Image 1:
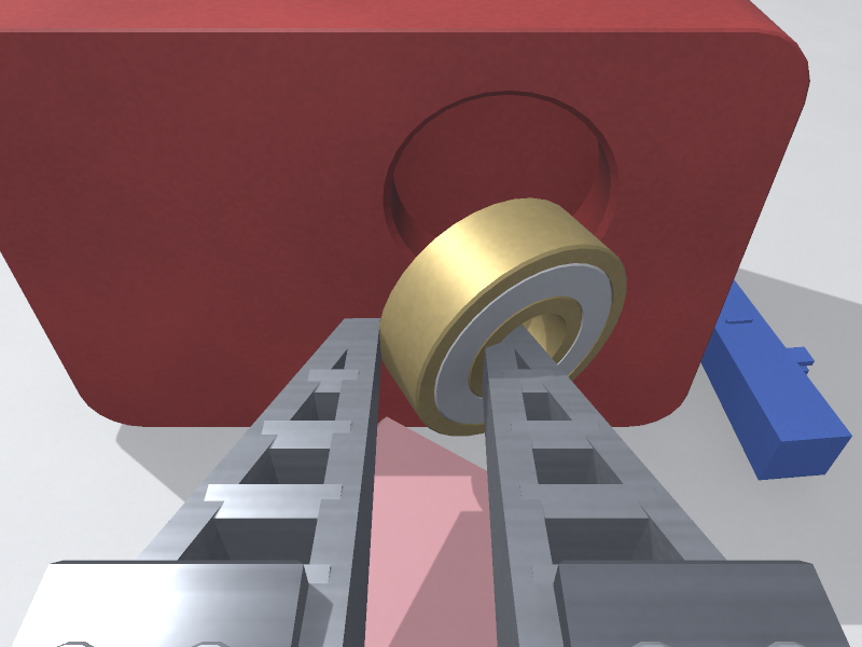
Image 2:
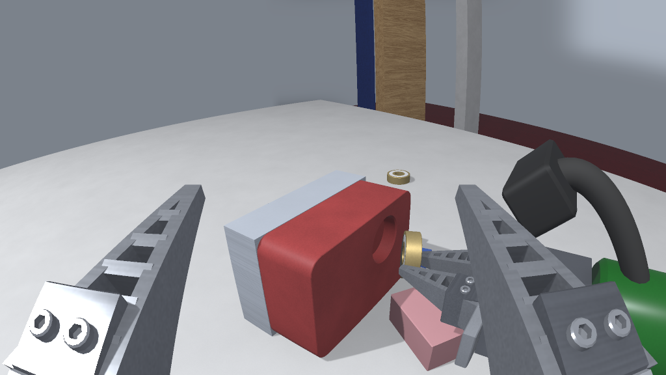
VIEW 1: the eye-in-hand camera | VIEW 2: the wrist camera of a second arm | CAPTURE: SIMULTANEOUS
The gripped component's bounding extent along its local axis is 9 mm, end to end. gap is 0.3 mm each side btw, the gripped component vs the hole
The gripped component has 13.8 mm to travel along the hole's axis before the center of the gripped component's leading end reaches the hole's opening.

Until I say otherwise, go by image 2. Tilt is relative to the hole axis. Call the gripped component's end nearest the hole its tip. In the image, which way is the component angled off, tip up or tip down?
Tip down
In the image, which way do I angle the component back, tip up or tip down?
Tip up
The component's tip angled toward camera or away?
toward
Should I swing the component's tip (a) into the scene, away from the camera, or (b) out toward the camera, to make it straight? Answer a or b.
a
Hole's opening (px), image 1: (500, 204)
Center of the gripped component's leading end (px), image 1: (483, 300)
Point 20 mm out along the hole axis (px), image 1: (514, 305)
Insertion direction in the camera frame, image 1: [0.00, -0.68, 0.73]
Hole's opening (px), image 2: (385, 239)
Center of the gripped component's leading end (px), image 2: (403, 254)
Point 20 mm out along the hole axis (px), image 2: (414, 248)
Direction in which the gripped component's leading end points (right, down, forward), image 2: [-0.99, -0.08, 0.11]
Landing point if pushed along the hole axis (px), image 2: (382, 248)
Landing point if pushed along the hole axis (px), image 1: (477, 233)
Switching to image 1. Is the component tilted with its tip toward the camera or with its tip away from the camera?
It's tilted 9° with its tip toward the camera.
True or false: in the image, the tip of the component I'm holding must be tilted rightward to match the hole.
True
